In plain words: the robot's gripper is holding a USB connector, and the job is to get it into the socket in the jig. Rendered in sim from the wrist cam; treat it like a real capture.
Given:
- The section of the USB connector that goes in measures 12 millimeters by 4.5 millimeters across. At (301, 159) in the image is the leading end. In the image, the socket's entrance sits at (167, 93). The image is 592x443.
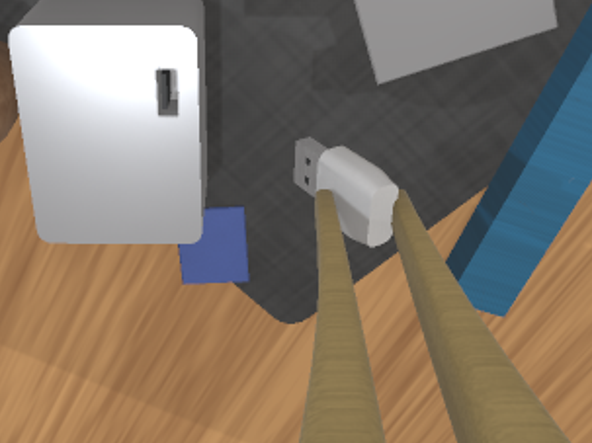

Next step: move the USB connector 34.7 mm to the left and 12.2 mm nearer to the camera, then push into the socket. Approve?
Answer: No. Tilt the USB connector's back end 32° to the left, pivoting on its leading end. Then make that move, and slide it straight in.
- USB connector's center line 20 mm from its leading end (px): (350, 194)
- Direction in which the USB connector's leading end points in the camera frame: [-0.53, -0.44, 0.73]
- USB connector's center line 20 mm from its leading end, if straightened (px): (306, 197)
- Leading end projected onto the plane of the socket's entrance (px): (299, 142)
